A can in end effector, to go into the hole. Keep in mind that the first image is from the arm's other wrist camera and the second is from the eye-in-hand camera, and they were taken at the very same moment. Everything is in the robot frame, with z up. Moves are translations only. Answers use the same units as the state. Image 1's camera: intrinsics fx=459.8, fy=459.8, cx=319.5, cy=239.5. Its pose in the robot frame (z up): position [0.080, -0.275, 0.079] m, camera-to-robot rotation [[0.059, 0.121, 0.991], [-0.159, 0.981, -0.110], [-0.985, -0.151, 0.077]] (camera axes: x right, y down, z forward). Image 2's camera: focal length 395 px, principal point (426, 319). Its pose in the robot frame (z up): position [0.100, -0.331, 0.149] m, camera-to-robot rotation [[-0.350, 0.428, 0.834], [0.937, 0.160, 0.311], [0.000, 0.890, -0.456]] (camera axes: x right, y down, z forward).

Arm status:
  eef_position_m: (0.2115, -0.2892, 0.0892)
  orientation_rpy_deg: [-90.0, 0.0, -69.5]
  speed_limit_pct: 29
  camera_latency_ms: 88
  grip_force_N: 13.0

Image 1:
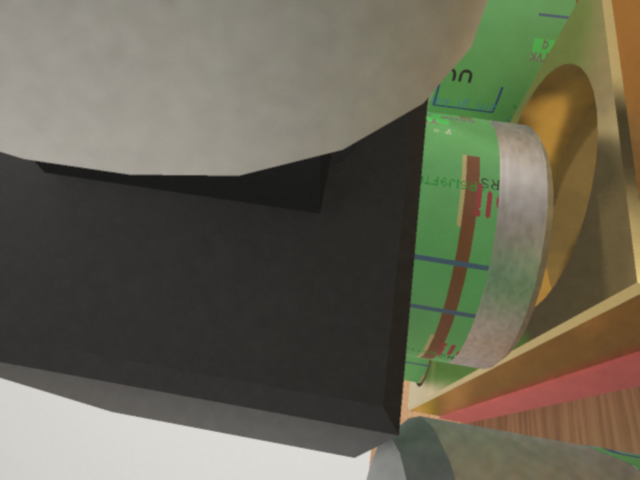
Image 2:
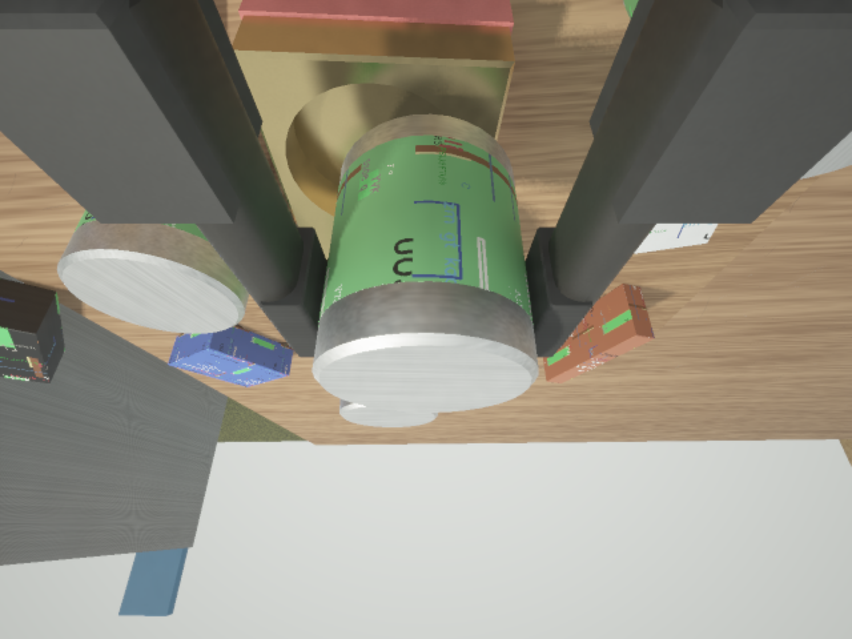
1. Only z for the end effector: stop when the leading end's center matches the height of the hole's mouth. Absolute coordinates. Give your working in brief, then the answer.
Now at (0.2115, -0.2892, 0.0892)
Move by (0.0000, 0.0000, -0.0074)
x: 0.2115 + 0.0000 = 0.2115
y: -0.2892 + 0.0000 = -0.2892
z: 0.0892 - 0.0074 = 0.0818
Answer: (0.2115, -0.2892, 0.0818)
